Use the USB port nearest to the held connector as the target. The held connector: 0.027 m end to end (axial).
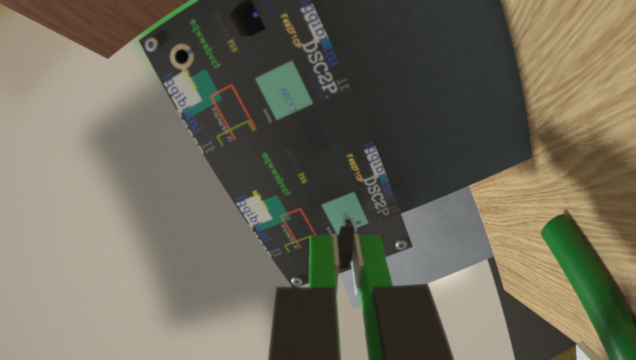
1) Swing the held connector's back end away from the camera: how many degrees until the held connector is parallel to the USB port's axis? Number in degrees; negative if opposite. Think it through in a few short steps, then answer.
Tip at (347, 228)
20 mm back along its center line: (344, 251)
If it were straight, that would be at (351, 254)
The difference has a component of 3.9 px toward the camera
At about 1.68 px/mm, that's 3.9 / 1.68 = 2.3 mm
Its back end leans asin(2.3 / 20) = 7° that way, so its tip points away from the camera
Final answer: 7
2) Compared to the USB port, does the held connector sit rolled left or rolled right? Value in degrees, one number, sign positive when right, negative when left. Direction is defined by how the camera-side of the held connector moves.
25
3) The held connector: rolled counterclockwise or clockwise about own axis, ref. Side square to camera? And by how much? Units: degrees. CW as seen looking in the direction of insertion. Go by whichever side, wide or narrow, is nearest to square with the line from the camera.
3° counterclockwise
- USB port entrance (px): (349, 225)
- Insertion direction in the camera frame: [-0.01, -0.46, 0.89]
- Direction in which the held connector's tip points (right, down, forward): [0.15, -0.38, 0.91]
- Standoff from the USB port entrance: 4.4 mm
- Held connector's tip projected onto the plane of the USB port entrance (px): (347, 223)
